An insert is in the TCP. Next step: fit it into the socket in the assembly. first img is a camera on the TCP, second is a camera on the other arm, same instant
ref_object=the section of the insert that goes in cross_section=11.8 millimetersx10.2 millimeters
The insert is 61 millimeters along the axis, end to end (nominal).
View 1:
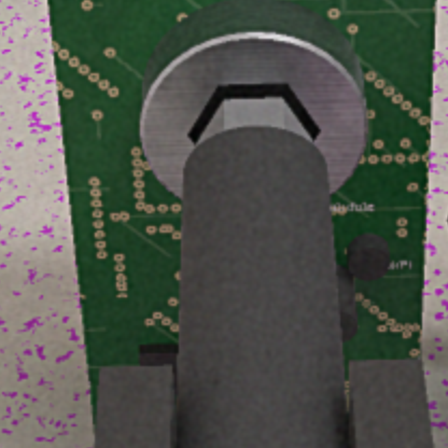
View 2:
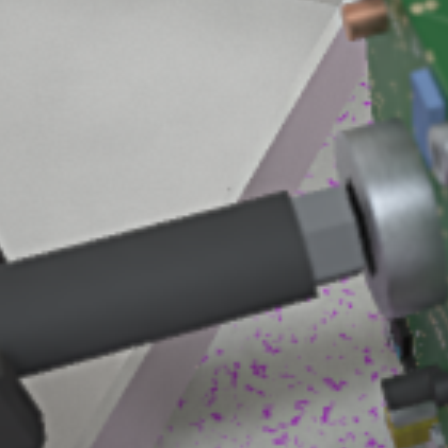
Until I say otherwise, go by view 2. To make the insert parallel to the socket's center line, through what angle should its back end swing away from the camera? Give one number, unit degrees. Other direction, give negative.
0
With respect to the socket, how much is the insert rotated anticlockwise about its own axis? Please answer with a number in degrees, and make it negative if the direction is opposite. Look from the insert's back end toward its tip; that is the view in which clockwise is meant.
0
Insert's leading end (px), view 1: [254, 139]
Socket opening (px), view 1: [254, 132]
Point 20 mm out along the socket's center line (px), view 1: [257, 253]
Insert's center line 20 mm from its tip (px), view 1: [257, 261]
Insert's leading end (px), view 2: [352, 230]
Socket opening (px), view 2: [360, 228]
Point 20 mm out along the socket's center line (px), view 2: [199, 271]
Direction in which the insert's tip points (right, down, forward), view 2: [0.95, -0.28, 0.12]
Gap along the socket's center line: 1 mm
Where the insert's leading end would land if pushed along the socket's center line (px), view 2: [360, 228]
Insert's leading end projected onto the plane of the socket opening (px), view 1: [254, 132]
